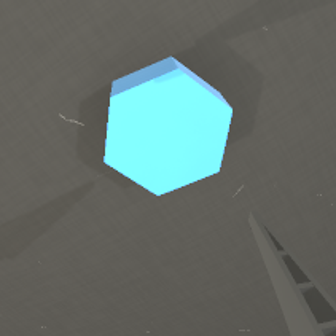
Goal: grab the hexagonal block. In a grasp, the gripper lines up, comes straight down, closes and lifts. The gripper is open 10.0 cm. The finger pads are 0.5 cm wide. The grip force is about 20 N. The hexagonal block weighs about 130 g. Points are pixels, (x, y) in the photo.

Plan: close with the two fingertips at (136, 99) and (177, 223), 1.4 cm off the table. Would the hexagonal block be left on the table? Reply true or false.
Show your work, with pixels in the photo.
Way in: a finger hits the hexagonal block at (133, 111).
Answer: true
